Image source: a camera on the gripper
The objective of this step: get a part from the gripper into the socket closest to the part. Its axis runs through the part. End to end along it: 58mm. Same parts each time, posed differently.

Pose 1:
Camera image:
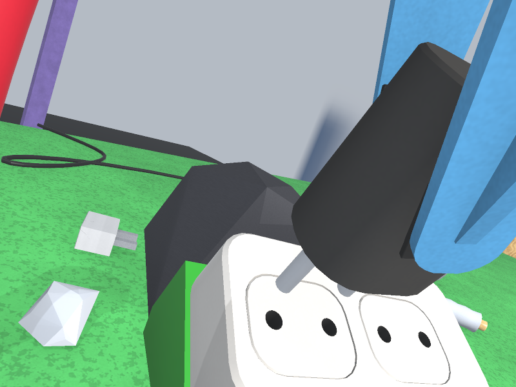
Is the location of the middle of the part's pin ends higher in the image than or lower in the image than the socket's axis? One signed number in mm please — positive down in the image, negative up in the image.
-5
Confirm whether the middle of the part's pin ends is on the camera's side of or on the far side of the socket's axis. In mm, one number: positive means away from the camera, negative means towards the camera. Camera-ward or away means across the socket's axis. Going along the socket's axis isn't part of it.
-5
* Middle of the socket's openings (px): [302, 323]
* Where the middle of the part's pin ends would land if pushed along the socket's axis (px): [281, 315]

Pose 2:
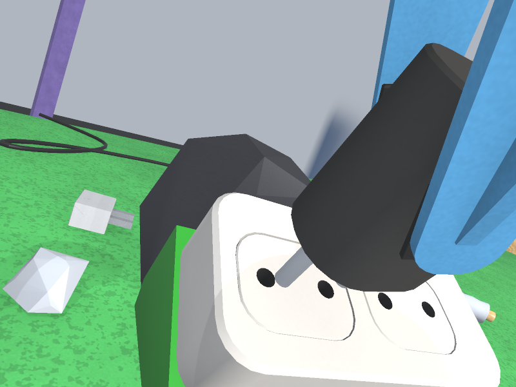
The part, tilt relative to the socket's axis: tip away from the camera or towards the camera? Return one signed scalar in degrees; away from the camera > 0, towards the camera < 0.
1
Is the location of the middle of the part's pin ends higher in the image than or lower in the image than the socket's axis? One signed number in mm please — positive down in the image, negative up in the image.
2
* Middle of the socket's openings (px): [297, 283]
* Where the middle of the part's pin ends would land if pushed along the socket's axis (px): [302, 289]

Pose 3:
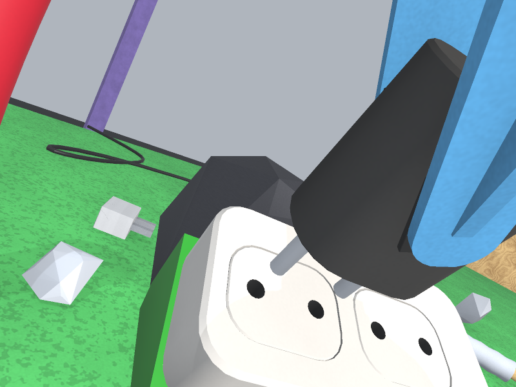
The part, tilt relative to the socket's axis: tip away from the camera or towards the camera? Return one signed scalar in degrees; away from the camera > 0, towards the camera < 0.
0
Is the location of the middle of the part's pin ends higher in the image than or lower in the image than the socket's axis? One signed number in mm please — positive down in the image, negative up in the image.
0
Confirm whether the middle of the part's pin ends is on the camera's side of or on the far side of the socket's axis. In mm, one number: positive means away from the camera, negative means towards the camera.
0
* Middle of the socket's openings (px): [286, 299]
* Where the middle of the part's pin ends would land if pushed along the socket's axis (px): [286, 299]

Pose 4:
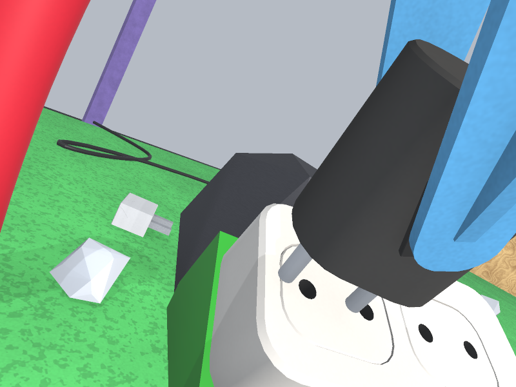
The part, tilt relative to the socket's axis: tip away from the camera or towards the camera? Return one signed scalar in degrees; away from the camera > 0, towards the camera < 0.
2
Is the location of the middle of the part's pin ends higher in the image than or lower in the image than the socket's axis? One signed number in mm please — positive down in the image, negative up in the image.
-4
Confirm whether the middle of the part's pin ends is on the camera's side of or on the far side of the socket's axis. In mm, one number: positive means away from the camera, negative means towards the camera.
-6
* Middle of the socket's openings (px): [337, 300]
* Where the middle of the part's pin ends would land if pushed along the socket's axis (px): [315, 293]

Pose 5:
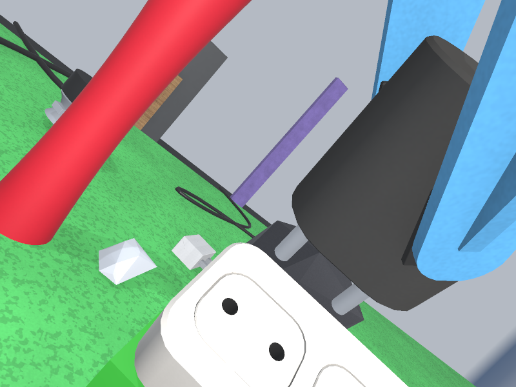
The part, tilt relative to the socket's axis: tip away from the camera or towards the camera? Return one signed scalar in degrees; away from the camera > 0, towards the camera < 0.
0
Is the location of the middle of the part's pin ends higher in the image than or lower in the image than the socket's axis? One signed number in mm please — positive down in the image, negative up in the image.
0
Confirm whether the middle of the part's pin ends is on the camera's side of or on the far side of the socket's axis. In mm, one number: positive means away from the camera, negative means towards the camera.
0
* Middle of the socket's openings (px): [253, 328]
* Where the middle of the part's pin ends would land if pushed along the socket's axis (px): [252, 328]

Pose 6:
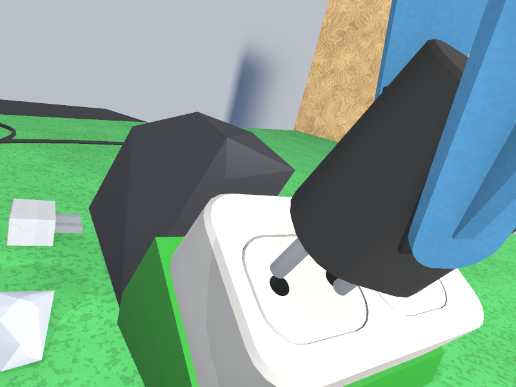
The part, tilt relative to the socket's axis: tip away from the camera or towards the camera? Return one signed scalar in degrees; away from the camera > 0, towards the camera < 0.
0
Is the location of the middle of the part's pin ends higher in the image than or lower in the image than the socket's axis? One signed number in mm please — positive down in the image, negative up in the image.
0
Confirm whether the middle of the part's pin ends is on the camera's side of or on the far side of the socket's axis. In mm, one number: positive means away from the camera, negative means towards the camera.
0
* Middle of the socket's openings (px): [308, 281]
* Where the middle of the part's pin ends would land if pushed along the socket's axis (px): [308, 280]

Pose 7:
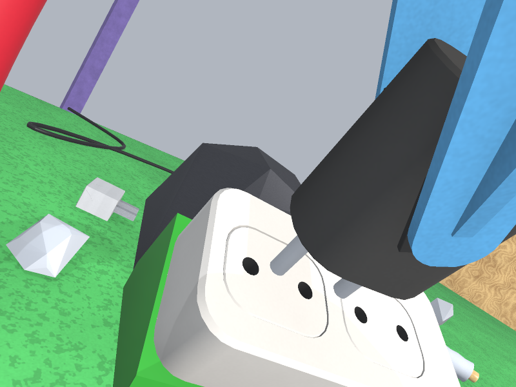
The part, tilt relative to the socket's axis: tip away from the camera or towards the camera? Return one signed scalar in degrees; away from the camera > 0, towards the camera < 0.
4
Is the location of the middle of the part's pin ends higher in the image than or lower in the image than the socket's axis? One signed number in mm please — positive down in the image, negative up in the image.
5
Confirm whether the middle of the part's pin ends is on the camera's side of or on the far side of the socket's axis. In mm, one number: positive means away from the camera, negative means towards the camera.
-3
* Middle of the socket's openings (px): [278, 278]
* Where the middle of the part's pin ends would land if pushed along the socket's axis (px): [282, 298]

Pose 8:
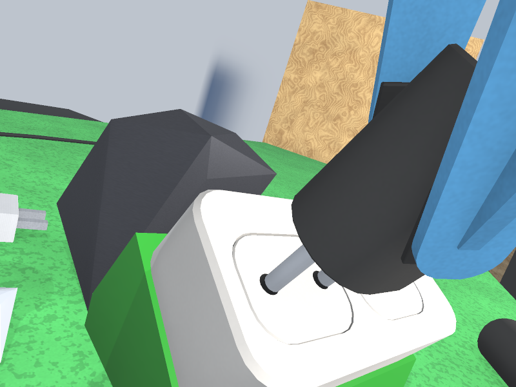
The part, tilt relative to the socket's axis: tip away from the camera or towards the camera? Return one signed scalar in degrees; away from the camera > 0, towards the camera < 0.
0
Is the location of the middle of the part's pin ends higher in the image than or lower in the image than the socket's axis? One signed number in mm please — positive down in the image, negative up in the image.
0
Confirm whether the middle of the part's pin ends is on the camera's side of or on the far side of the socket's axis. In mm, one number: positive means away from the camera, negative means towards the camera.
0
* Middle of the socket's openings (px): [296, 281]
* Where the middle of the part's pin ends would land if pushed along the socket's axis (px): [297, 283]
